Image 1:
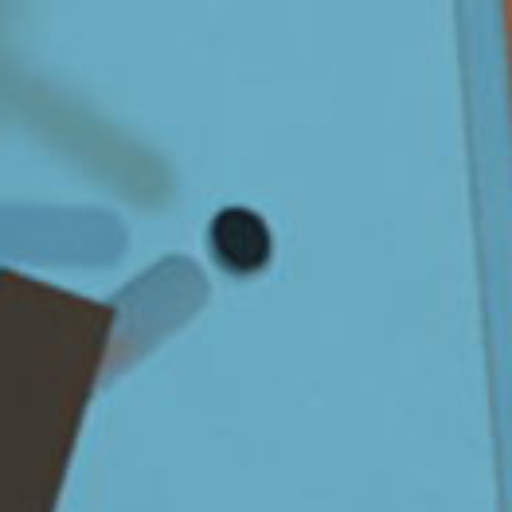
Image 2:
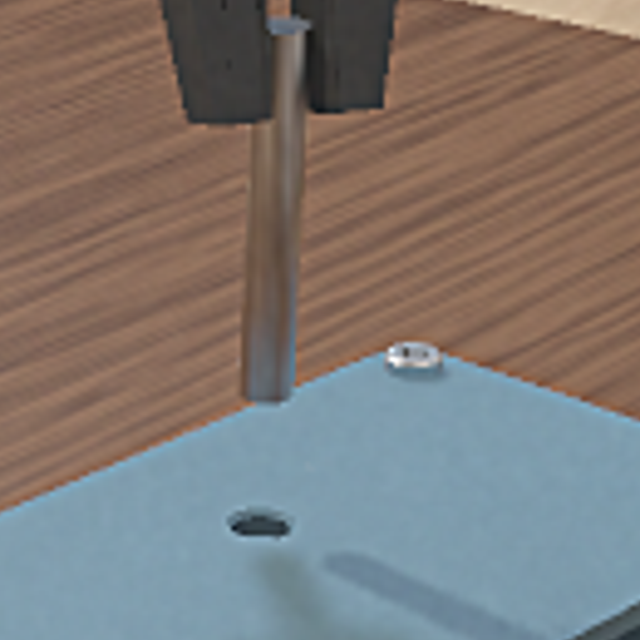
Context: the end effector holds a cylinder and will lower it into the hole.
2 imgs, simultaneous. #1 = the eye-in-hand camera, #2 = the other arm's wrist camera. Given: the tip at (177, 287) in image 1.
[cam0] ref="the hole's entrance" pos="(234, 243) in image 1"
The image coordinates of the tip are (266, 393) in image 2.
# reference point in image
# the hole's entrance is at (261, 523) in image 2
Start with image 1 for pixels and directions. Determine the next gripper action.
It's lined up and straight, so guide it straight in.
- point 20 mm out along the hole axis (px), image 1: (144, 313)
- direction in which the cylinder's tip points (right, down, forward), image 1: [0.23, -0.15, 0.96]
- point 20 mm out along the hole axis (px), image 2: (271, 328)
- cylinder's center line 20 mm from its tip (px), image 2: (275, 187)
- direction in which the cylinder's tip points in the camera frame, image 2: [0.04, 0.86, 0.51]
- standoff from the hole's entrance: 13.5 mm
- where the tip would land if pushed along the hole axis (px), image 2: (259, 523)
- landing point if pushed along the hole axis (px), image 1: (236, 241)
